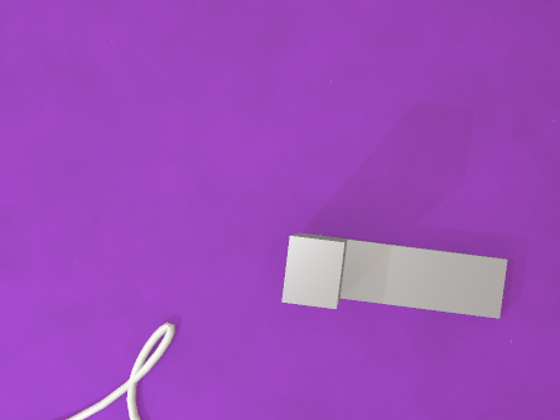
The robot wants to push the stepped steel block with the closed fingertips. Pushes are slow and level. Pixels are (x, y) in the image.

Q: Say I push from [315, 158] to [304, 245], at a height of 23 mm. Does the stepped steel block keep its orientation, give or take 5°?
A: No.
